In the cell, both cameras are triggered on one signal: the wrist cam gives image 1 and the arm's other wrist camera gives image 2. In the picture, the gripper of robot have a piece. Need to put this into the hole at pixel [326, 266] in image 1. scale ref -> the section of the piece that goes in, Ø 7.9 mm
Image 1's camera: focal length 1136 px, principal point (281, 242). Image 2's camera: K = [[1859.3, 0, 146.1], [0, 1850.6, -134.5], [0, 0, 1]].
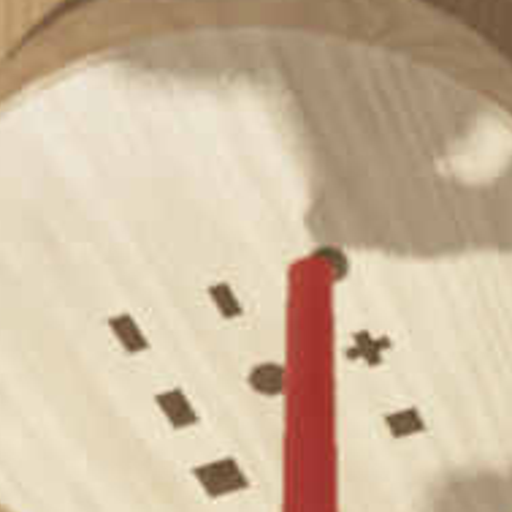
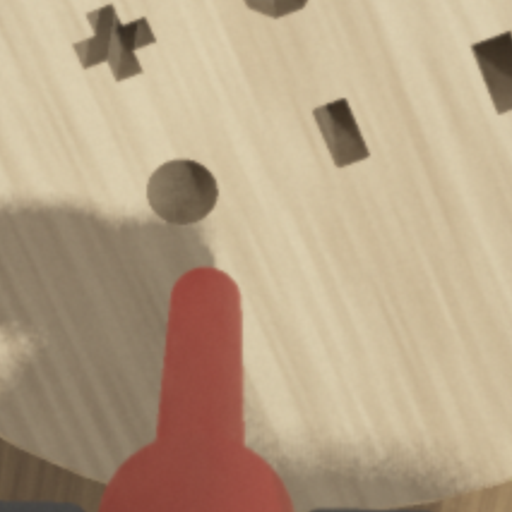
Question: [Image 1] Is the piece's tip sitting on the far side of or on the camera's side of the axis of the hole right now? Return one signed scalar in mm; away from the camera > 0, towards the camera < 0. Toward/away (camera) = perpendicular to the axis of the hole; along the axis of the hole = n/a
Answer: -7
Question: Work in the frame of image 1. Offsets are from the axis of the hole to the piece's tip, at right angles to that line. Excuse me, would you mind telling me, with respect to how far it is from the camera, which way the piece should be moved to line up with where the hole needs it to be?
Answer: Farther from the camera
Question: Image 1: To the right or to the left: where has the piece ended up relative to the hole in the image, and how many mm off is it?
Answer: To the left, 3 mm
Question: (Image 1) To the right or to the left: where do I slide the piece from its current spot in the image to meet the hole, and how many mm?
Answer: To the right, 3 mm
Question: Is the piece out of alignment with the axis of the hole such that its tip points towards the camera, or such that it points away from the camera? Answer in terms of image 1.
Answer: Towards
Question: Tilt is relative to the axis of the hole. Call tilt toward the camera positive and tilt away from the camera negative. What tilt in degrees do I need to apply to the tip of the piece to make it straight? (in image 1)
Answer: -11.3°
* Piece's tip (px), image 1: (310, 272)
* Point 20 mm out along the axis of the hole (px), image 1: (327, 338)
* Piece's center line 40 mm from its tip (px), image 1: (310, 485)
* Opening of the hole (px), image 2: (182, 191)
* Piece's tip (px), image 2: (205, 301)
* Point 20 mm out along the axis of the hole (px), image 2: (178, 274)
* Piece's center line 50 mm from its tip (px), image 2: (198, 486)
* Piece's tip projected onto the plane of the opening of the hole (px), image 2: (206, 250)
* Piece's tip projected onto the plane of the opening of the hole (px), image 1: (310, 231)
